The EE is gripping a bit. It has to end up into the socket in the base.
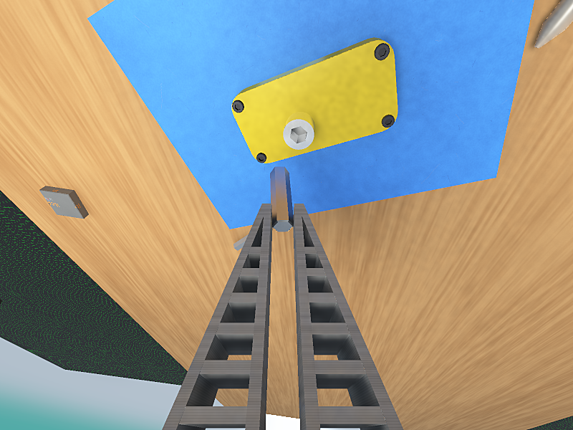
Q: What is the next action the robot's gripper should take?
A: Swing the bit's tail end 12° to the left and 10° nearer to the camera, pivoting on its leading end. Twist it 21° anticlockwise, as seen from its tail end. Move the bit 5 mm to the right and 9 mm nearer to the camera. Then guide it straight in.
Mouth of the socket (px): (298, 135)
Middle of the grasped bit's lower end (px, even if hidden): (279, 172)
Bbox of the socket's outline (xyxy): [290, 126, 307, 143]
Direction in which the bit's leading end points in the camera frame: [-0.05, -0.80, 0.60]
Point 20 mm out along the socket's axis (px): (295, 151)
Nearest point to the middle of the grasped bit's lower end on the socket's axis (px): (293, 158)
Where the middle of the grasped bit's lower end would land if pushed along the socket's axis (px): (286, 147)
